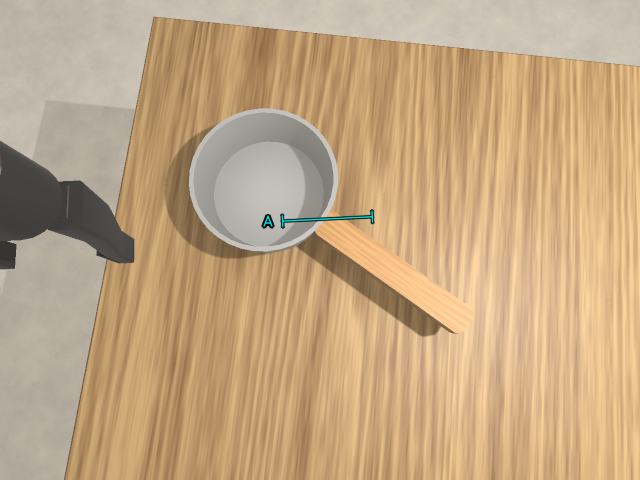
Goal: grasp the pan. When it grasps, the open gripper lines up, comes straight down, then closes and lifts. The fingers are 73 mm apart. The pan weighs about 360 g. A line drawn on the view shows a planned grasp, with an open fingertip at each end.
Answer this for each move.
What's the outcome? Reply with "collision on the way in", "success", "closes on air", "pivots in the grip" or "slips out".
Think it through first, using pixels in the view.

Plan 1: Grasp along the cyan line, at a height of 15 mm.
Open fingertips: (282, 221) and (372, 216)
Way in: clear.
The fingers overlap it by 32 mm from their tips.
Width at the pads: 17 mm
Once gripped, the pads press on it about 20° from head-on.
Weight: about 360 g
Center of mass: (279, 197), 42 mm horizontally from the middle of where it's gripped
That's more twist than the pads can resist.
Answer: pivots in the grip
